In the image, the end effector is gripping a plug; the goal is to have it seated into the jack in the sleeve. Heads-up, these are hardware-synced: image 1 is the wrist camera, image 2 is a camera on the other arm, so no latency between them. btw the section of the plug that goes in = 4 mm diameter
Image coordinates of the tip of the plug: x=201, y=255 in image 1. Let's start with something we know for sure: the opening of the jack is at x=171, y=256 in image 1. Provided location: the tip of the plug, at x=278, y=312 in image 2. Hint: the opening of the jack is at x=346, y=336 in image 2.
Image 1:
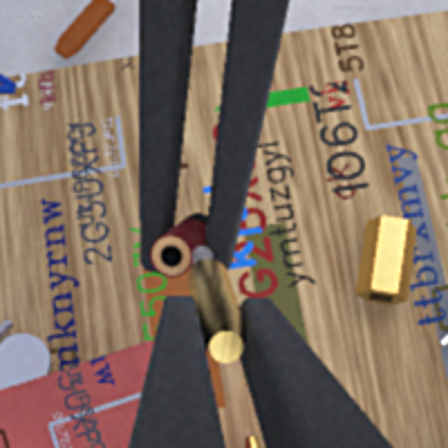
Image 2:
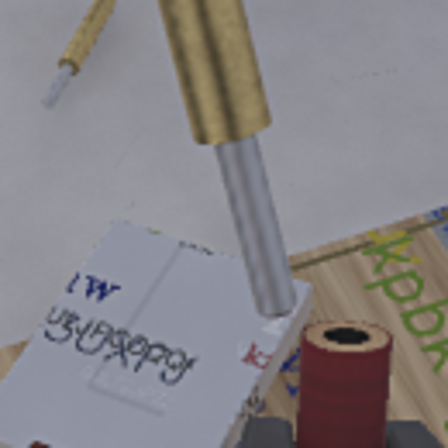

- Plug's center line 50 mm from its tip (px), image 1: x=222, y=332
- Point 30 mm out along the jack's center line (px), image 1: x=129, y=291
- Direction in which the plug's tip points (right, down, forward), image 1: [-0.06, -0.18, 0.98]
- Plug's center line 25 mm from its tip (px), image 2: x=213, y=55
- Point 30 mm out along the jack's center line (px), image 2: x=364, y=24
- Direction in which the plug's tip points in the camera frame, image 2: [0.23, 0.92, 0.33]
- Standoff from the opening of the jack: 3.0 mm
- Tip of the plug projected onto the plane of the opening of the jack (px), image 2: x=277, y=342
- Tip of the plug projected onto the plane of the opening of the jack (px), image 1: x=204, y=252
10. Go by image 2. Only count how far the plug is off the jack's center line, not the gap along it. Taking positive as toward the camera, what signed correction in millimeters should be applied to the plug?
-2.5 mm
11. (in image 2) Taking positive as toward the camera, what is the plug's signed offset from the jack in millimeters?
+2.5 mm
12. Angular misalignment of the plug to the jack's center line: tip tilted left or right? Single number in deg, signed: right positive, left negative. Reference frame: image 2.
16
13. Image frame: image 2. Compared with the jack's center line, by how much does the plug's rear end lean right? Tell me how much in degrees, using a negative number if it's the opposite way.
-16
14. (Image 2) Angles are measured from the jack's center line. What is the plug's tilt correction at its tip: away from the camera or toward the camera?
The tip needs 2° toward the camera.
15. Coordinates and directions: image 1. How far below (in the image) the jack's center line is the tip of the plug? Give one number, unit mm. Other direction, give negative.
-1.1
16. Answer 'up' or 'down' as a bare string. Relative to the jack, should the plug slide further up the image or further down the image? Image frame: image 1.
down
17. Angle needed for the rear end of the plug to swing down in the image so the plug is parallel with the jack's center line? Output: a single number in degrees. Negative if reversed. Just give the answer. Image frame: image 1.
-1
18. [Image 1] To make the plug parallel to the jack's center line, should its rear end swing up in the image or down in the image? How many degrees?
Up, 1°
